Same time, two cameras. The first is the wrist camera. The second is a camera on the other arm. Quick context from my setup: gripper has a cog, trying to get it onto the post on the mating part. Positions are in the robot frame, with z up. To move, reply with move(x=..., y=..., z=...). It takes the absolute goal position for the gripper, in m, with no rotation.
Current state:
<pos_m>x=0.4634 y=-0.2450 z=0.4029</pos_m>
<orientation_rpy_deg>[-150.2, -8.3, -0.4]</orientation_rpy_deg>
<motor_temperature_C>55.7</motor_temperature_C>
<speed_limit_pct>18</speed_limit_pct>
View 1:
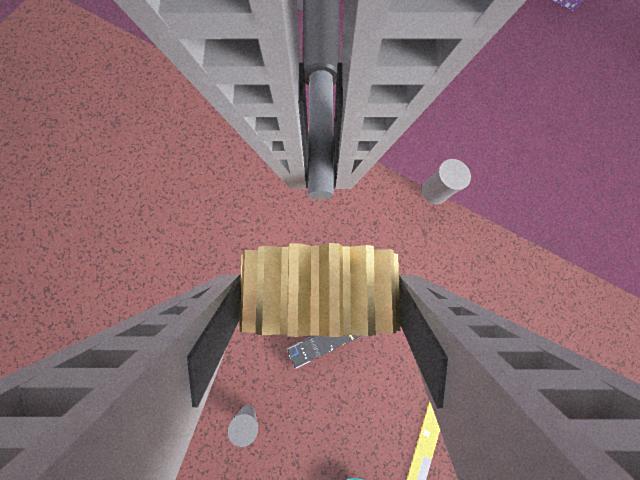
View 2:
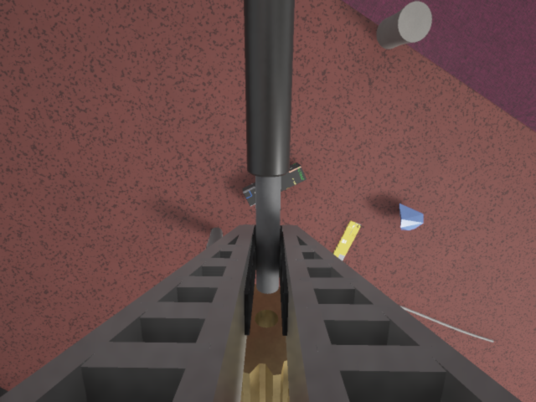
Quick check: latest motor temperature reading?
55.7 C
